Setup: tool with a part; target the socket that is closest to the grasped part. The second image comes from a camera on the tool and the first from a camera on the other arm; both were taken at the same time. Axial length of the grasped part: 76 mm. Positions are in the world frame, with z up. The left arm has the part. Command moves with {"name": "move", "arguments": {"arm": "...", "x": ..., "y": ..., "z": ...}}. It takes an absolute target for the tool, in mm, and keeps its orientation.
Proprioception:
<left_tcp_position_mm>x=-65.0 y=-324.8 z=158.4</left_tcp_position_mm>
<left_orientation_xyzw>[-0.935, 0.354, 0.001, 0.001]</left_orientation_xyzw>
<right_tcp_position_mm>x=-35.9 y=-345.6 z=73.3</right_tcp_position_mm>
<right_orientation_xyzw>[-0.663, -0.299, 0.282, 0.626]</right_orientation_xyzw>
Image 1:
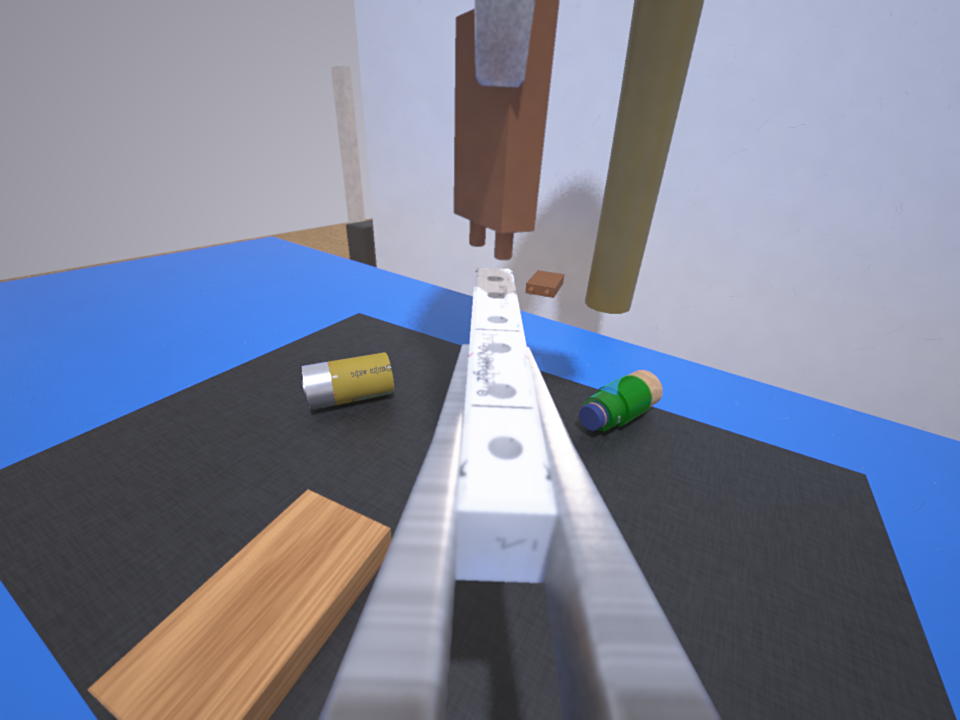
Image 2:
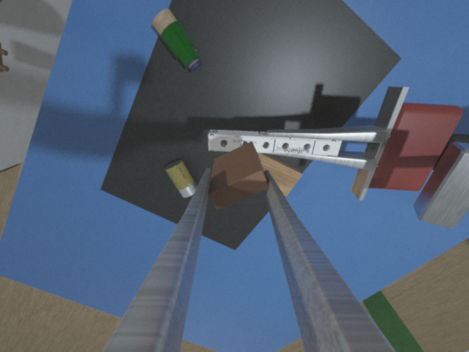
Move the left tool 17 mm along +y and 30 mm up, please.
{"name": "move", "arguments": {"arm": "left", "x": -65.0, "y": -307.8, "z": 188.4}}
